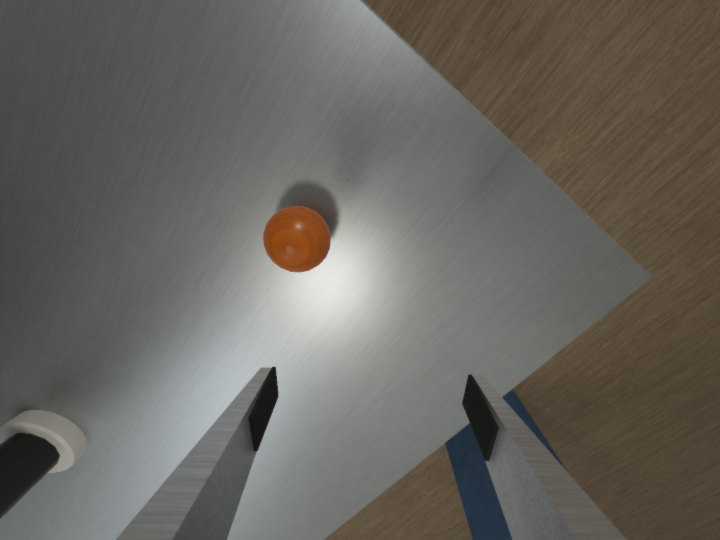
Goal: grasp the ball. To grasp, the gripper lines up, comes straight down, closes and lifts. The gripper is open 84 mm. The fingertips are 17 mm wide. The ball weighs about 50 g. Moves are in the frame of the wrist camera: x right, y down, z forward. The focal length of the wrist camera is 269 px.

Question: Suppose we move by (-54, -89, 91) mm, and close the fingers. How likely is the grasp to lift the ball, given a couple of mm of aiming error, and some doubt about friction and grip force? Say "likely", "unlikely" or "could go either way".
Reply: likely
